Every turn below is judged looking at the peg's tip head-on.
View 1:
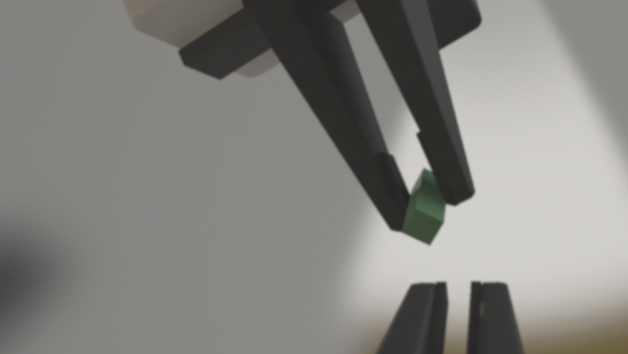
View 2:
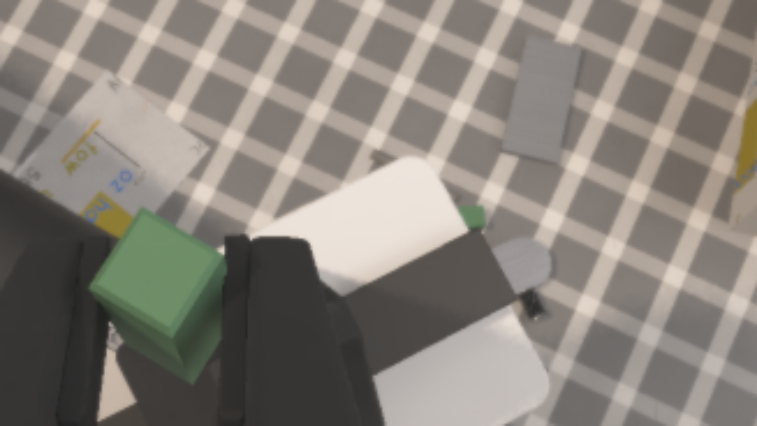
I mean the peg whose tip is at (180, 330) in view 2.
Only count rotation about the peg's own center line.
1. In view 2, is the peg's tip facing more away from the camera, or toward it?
away

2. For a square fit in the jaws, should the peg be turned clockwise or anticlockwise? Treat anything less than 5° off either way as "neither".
clockwise

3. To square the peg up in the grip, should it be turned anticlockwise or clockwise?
clockwise
